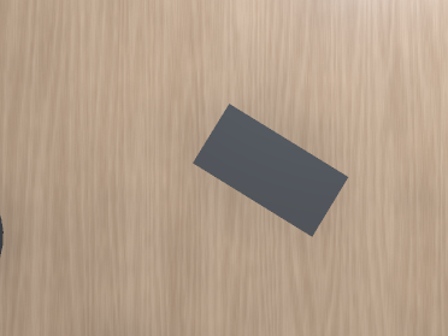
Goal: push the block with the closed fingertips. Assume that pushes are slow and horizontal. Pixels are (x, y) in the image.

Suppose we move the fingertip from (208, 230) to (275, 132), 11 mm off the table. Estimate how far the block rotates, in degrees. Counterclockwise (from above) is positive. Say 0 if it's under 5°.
-47

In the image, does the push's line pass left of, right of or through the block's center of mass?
Left of it

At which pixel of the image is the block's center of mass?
(268, 168)

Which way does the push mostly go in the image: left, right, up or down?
up
